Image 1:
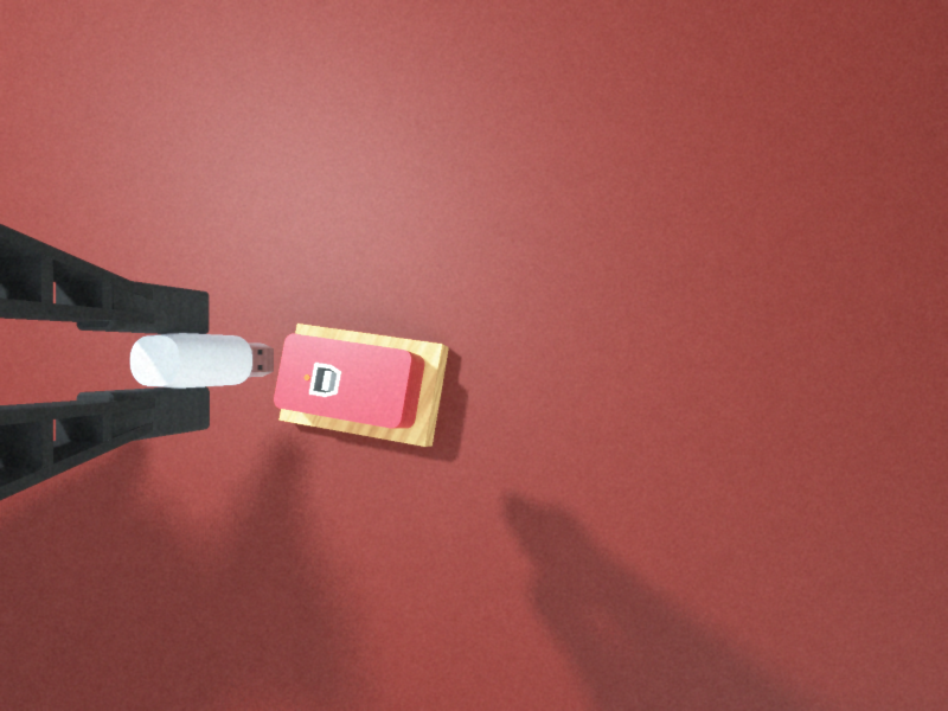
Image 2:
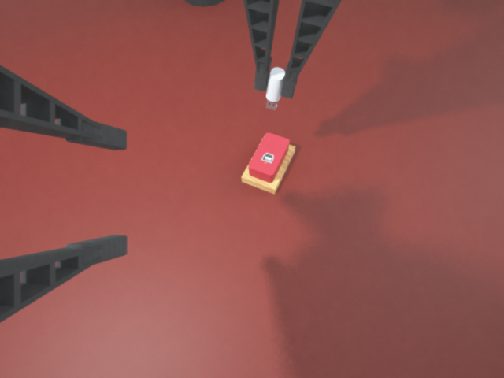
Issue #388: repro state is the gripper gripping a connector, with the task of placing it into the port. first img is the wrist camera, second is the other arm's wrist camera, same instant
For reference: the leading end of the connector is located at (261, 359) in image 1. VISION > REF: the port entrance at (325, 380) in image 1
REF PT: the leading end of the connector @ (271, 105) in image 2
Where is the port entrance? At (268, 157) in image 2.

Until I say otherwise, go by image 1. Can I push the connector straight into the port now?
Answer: No. Tilt the connector's tail end 7° up in the image, pivoting on its tip. Turn it 8° clockwise, as seen from its tail end. Move the connector 2.3 mm down in the image and 10.7 mm away from the camera. Then guide it straight in.
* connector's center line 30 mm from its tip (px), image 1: (170, 360)
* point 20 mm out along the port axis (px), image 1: (295, 375)
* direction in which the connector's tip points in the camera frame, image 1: [0.27, 0.01, 0.96]
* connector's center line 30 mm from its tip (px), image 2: (276, 77)
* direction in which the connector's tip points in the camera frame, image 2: [-0.06, 0.41, 0.91]
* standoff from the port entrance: 56.7 mm
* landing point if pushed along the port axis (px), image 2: (270, 148)
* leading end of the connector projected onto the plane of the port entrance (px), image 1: (356, 378)
